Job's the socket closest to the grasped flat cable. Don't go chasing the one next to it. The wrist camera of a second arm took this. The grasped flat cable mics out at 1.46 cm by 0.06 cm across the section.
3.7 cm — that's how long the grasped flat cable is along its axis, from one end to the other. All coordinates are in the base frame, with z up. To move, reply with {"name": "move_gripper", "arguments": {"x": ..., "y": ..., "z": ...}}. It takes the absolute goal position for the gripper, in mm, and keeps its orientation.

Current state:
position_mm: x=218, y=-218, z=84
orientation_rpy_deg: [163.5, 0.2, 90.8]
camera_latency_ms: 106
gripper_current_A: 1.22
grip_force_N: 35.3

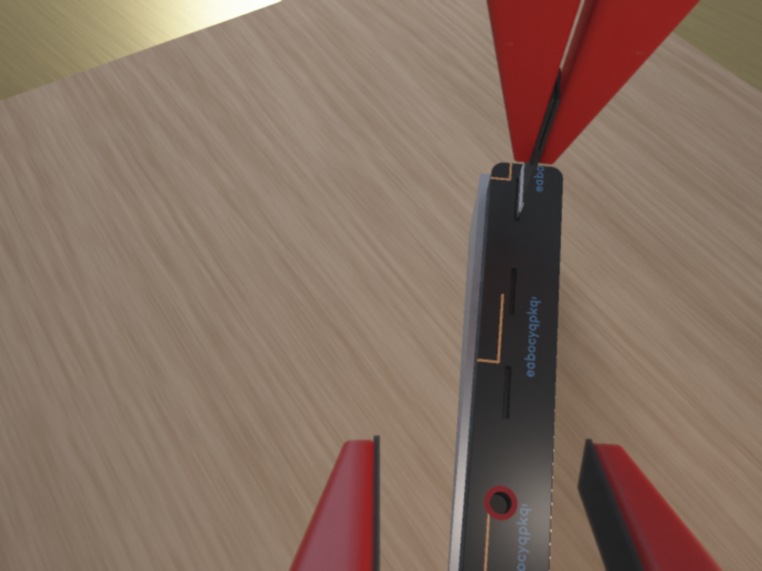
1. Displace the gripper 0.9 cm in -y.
{"name": "move_gripper", "arguments": {"x": 218, "y": -227, "z": 84}}
